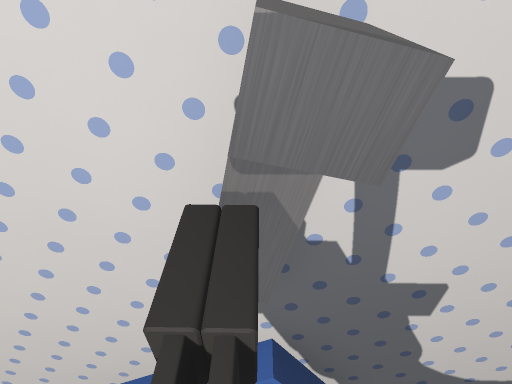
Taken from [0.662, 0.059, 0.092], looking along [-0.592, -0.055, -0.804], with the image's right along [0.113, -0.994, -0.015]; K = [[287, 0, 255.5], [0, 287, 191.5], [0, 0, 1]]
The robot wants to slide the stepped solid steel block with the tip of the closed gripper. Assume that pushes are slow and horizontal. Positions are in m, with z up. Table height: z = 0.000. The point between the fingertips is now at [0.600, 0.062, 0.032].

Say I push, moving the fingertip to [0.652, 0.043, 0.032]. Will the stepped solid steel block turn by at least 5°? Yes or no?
Yes

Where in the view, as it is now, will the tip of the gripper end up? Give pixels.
[335, 51]
